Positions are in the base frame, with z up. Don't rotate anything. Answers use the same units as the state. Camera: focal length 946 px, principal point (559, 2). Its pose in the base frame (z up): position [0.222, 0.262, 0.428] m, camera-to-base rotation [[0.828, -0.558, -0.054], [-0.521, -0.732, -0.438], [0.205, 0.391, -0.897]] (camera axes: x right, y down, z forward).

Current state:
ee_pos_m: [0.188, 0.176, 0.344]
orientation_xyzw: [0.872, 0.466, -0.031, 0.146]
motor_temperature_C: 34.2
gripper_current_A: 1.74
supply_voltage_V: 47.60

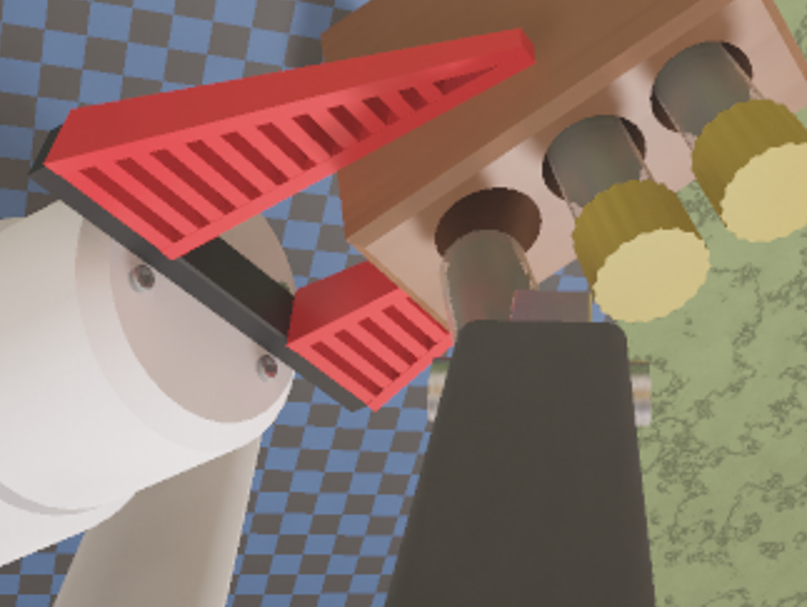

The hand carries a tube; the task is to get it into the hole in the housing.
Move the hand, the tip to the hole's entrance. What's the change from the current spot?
[0.002, 0.000, -0.008]
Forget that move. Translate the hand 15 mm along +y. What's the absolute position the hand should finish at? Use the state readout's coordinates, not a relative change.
[0.188, 0.191, 0.344]
